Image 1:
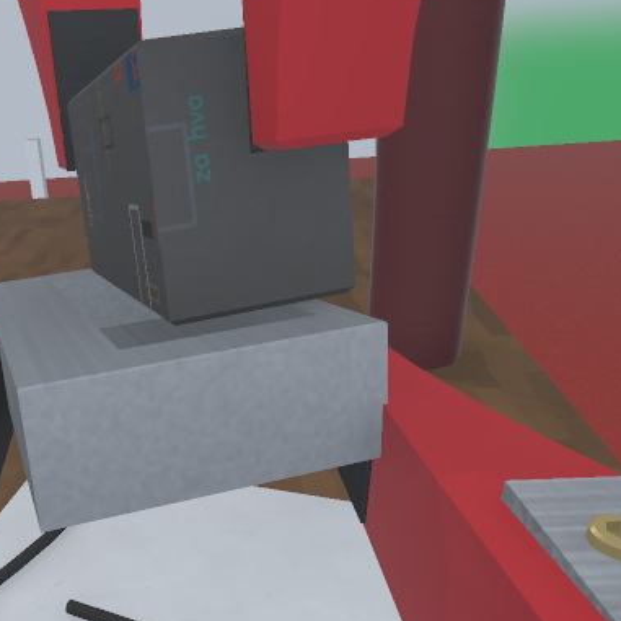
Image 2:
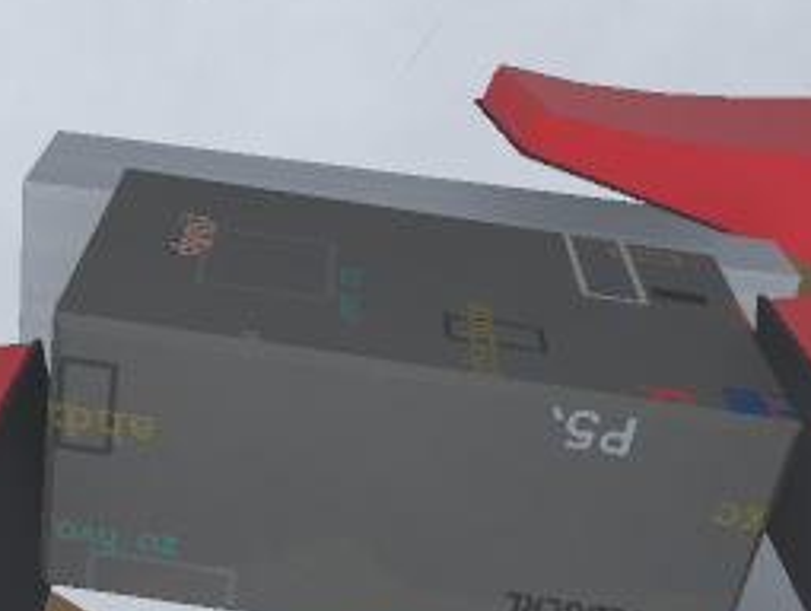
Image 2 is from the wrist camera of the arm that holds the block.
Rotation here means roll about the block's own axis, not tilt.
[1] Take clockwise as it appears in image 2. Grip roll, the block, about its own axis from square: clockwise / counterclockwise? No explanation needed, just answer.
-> clockwise

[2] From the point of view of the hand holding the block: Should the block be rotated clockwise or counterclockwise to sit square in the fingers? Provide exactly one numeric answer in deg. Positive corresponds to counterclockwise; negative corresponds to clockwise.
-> 13

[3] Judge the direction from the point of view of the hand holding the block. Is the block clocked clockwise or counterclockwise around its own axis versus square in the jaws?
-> clockwise
